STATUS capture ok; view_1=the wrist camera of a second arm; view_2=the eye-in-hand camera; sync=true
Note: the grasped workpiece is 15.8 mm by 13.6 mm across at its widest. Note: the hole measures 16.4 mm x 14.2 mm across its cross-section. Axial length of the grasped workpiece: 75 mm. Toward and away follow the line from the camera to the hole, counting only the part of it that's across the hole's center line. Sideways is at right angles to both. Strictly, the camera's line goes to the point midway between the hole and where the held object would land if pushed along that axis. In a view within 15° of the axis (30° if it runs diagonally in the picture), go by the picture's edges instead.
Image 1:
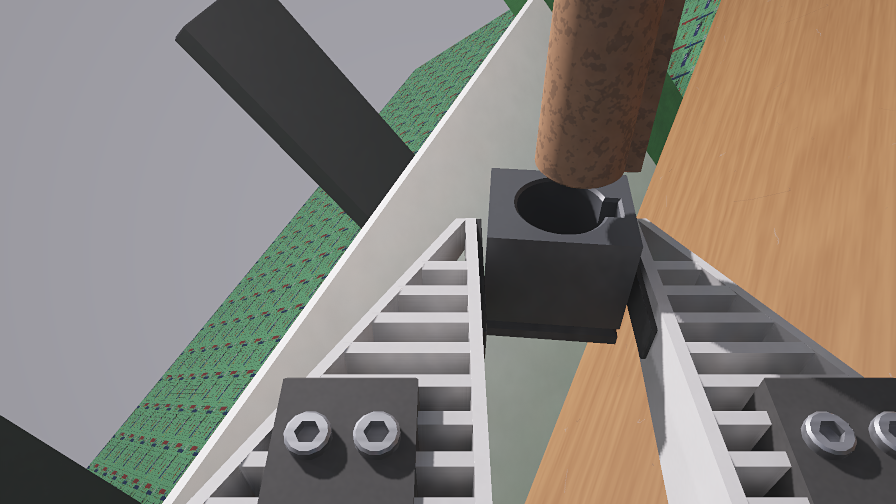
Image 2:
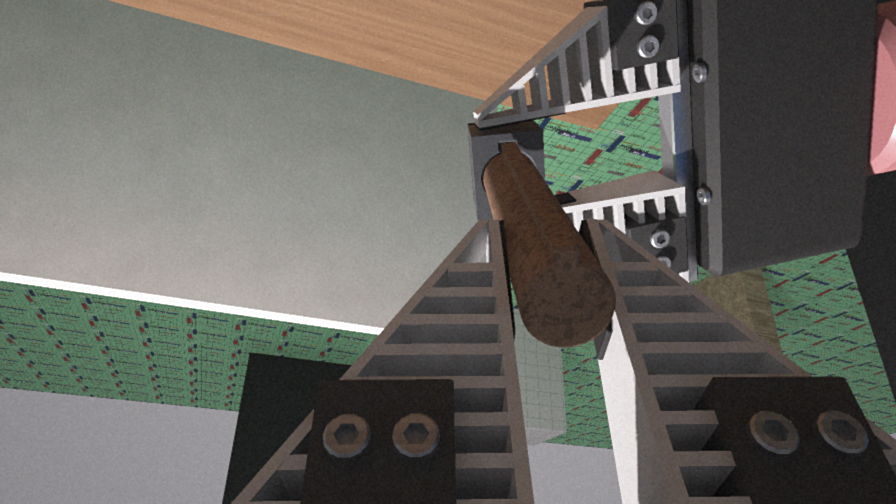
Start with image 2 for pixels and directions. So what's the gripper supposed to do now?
Shift the grasped workpiece 2 mm farther from the camera. Then push it straight in.
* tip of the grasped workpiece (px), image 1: (578, 165)
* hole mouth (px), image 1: (561, 204)
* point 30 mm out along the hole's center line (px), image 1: (591, 17)
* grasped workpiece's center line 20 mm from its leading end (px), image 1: (601, 37)
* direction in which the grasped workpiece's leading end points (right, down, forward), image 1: [-0.01, 0.75, 0.66]
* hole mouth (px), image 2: (509, 177)
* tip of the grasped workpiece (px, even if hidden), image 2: (510, 177)
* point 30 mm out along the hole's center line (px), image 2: (524, 210)
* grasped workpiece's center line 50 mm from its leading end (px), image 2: (540, 245)
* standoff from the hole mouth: 7 mm
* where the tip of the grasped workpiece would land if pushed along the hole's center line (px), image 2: (507, 170)
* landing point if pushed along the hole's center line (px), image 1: (572, 202)
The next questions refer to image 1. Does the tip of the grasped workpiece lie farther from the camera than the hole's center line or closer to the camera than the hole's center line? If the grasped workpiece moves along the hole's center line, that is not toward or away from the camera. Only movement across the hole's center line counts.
farther
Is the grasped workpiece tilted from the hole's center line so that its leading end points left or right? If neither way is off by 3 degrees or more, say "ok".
ok
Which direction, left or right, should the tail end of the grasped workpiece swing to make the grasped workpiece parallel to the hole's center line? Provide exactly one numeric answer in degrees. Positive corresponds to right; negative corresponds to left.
0
